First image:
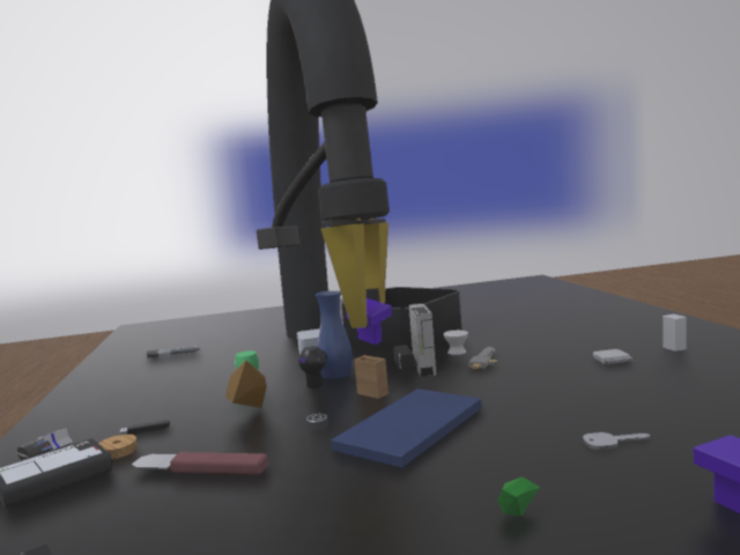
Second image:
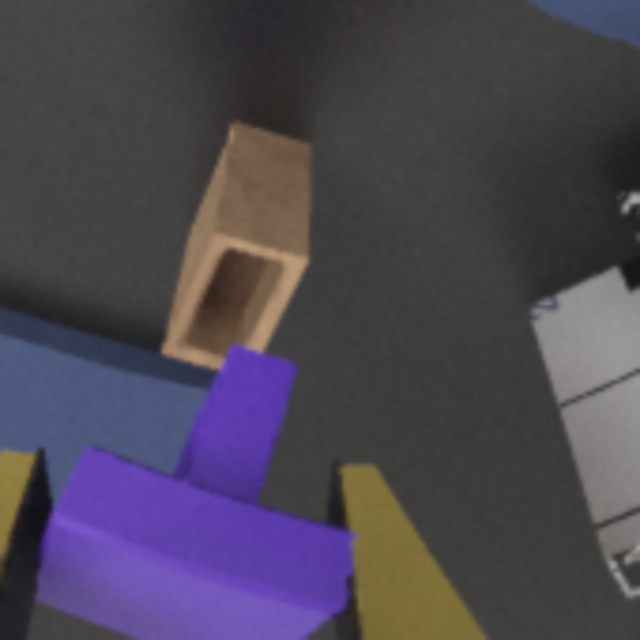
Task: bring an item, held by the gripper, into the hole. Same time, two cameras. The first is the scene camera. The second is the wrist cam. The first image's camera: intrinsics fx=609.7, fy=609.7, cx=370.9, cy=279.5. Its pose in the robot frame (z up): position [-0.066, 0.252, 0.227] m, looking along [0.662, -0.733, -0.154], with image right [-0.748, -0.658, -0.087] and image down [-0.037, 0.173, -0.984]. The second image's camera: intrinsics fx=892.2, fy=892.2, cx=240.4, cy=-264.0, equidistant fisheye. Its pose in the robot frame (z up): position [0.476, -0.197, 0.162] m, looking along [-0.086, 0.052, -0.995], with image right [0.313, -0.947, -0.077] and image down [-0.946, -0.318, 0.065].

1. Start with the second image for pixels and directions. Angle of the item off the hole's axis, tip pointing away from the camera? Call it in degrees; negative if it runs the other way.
-9
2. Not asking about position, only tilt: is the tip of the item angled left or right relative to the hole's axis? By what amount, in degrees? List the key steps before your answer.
Tip at [243, 395]
30 mm back along its center line: [186, 555]
If it were straight, that would be at [225, 546]
The difference has a component of 37.9 px left
At about 7.9 px/mm, that's 37.9 / 7.9 = 4.8 mm
Its tail end leans asin(4.8 / 30) = 9° that way, so its tip points right
Final answer: 9° right
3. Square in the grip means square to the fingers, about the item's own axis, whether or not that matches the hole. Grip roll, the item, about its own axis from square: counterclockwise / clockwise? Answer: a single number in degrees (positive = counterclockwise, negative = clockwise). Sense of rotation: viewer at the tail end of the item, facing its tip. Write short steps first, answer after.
Across its tip, its midline runs from [212, 384] to [274, 405]
Square in the fingers, that would run from [211, 388] to [275, 401]
So it's rolled about 15° clockwise
Final answer: -15
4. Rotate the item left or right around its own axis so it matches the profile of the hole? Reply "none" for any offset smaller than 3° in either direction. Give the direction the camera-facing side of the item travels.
none
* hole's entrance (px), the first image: [369, 359]
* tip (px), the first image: [369, 339]
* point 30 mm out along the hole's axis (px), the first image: [367, 332]
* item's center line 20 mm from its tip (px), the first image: [369, 323]
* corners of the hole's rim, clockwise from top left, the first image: [357, 359], [364, 356], [381, 359], [375, 362]
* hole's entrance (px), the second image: [232, 310]
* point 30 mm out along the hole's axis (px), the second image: [214, 433]
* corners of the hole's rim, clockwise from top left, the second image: [225, 249], [287, 266], [238, 364], [180, 348]
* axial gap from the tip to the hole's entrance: 21.0 mm
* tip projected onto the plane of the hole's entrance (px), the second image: [252, 312]
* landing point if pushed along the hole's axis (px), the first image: [371, 358]
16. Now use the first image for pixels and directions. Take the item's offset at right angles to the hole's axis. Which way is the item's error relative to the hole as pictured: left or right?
Right
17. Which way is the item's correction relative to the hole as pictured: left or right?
Left
